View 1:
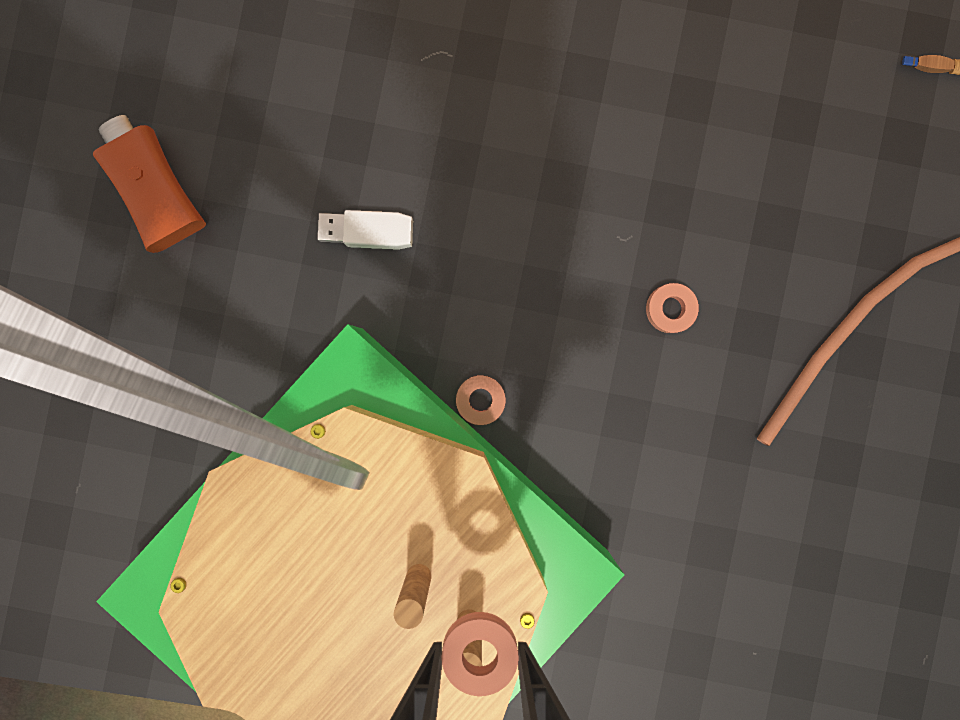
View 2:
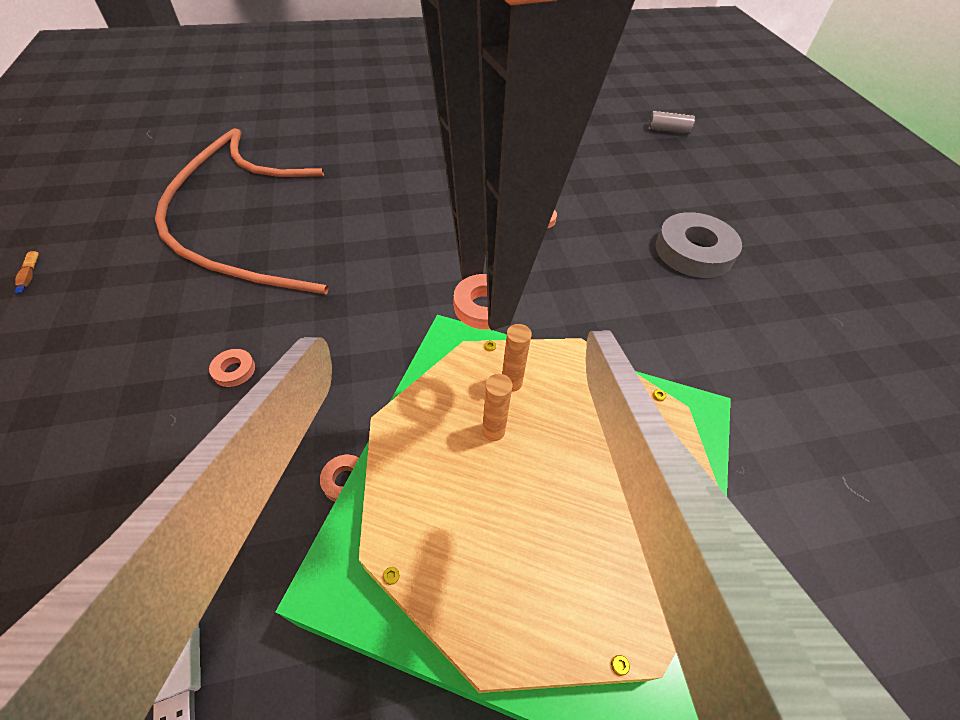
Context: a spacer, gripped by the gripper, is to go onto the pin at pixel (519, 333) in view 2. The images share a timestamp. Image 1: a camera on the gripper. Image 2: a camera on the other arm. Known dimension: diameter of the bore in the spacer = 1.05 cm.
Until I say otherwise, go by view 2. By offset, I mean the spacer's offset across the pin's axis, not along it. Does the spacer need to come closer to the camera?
No.
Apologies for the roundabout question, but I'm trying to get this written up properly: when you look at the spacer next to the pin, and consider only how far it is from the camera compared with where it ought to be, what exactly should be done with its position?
Move it farther from the camera
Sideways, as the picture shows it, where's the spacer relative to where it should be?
Too far left
